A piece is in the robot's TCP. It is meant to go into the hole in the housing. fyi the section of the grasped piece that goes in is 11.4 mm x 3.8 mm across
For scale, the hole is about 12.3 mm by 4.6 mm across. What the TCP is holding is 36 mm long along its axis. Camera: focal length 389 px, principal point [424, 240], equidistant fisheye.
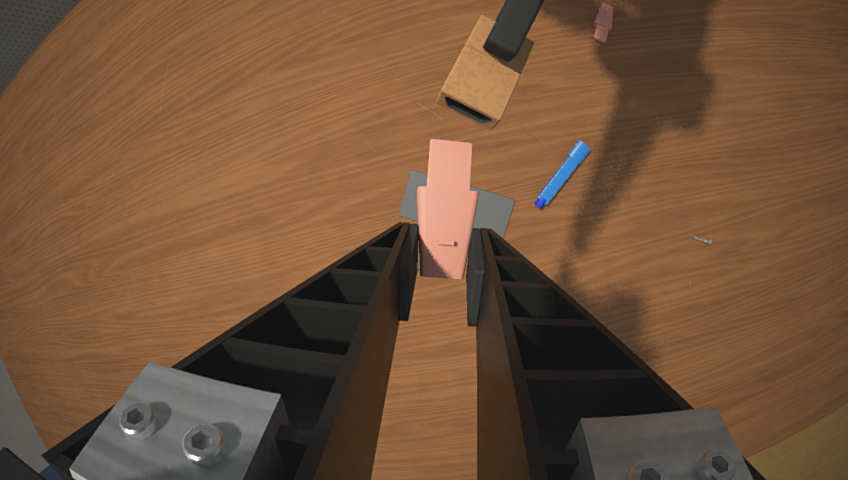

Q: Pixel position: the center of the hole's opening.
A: [467, 111]
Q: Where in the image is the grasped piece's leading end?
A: [450, 142]
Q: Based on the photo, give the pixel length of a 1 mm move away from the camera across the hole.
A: 1.8
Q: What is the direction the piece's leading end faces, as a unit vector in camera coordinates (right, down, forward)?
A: [0.08, -1.00, 0.05]
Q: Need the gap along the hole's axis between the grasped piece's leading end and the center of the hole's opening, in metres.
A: 0.0047 m
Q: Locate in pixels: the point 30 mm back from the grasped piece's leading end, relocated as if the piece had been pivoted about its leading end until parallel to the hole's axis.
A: [402, 244]
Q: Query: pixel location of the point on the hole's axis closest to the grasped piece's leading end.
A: [459, 127]
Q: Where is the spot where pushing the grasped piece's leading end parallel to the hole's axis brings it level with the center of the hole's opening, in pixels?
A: [457, 128]
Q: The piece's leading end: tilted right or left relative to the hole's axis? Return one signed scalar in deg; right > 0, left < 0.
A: -21
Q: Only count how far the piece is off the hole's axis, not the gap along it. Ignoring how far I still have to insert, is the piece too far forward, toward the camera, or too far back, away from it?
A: It's too far back.
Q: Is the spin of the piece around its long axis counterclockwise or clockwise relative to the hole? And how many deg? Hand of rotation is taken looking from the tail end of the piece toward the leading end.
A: Counterclockwise, 3°
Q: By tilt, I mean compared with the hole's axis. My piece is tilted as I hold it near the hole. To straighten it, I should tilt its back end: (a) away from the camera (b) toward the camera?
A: b
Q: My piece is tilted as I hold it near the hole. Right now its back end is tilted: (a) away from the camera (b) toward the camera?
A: a
